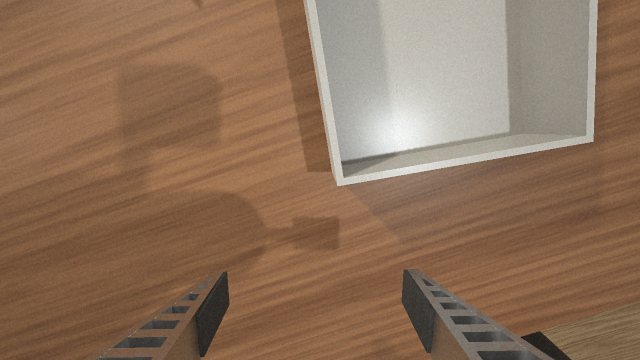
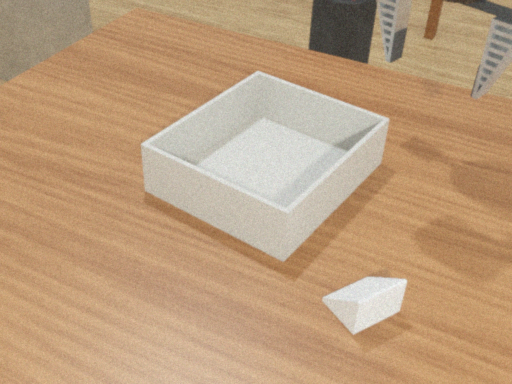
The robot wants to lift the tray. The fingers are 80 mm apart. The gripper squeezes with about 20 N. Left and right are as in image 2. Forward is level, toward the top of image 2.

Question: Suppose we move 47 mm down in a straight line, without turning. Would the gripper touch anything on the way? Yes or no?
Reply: No
